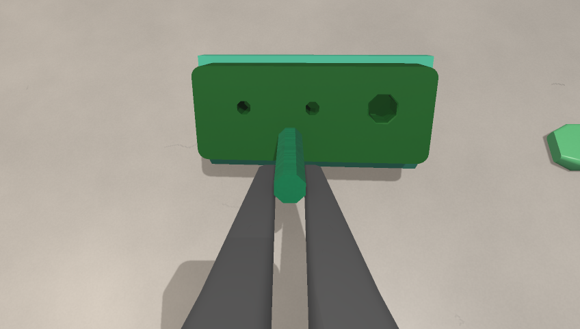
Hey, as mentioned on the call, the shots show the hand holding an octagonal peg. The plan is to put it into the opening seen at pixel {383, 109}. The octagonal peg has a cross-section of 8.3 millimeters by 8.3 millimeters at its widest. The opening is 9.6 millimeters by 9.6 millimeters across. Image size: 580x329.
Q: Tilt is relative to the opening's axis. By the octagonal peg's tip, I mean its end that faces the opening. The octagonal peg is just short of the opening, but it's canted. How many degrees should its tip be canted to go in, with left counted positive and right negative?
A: -4°
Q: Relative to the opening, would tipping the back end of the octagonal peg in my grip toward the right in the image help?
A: No
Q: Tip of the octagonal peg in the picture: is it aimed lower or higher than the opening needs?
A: higher
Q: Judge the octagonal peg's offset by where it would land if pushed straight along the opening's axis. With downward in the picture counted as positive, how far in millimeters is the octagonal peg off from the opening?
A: +10.9 mm
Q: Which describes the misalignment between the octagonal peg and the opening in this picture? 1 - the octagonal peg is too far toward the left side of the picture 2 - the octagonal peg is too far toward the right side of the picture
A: 1
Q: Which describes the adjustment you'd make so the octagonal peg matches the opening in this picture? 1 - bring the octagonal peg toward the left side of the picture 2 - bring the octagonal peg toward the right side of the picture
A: 2
